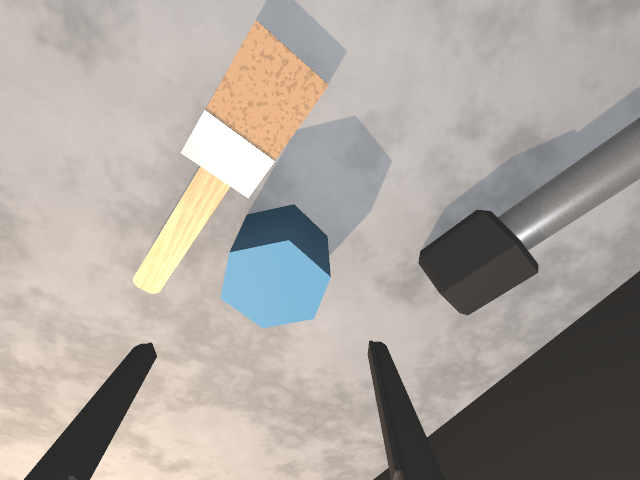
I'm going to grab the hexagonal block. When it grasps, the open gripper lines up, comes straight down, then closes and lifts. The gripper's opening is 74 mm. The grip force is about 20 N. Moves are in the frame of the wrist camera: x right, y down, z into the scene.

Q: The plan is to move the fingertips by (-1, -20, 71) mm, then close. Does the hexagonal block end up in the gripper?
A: Yes.

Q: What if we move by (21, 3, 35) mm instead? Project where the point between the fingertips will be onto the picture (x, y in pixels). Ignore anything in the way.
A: (321, 327)

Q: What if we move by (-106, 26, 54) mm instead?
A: (79, 361)

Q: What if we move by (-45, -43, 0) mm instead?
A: (132, 224)

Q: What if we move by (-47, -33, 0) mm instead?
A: (126, 252)
